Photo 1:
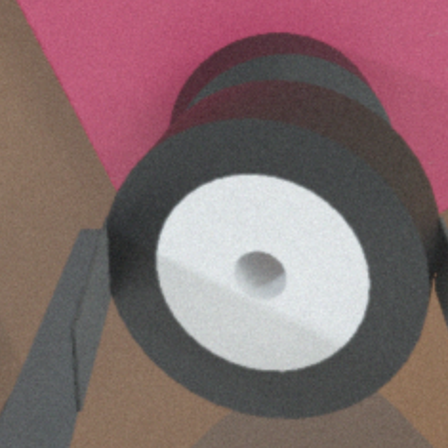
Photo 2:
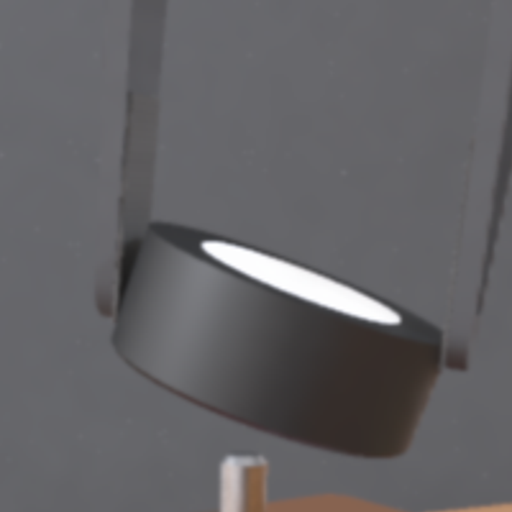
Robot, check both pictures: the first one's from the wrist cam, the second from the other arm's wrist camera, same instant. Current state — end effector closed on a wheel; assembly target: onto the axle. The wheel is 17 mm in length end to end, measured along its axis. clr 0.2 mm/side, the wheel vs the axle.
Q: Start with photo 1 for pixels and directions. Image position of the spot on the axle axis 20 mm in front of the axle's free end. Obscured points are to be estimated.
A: (331, 316)

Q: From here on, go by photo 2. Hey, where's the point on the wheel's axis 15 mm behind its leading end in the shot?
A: (296, 298)

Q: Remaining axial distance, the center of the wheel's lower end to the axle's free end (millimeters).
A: 11 mm

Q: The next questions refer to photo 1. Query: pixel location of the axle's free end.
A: (312, 256)

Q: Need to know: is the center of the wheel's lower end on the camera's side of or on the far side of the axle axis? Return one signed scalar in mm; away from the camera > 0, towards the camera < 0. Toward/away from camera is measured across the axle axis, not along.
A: -13

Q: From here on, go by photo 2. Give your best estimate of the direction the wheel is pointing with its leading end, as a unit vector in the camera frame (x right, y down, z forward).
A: [-0.36, 0.89, 0.28]

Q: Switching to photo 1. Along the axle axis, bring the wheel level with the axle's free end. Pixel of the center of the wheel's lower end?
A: (279, 193)

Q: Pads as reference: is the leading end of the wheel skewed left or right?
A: right

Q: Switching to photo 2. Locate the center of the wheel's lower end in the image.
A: (261, 395)

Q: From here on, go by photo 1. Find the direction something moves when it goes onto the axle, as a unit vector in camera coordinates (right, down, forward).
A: [-0.06, -0.32, 0.95]

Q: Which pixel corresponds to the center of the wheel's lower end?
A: (287, 222)

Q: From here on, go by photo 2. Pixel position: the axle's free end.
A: (243, 454)

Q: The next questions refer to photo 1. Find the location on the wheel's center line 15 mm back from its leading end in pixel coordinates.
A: (264, 267)

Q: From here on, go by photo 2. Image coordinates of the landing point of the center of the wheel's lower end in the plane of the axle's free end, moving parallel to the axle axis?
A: (260, 470)

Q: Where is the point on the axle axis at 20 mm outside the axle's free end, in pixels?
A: (246, 325)

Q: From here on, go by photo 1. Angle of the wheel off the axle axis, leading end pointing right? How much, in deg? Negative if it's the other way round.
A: +18

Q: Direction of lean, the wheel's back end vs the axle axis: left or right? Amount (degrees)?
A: left, 18°

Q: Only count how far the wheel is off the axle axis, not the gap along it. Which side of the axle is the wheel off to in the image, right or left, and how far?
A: Left, 2 mm

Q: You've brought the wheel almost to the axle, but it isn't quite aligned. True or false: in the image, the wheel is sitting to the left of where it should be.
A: True

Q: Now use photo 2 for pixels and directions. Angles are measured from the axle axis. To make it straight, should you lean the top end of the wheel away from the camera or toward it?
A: away

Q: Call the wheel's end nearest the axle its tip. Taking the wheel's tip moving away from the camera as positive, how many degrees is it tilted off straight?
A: 4°
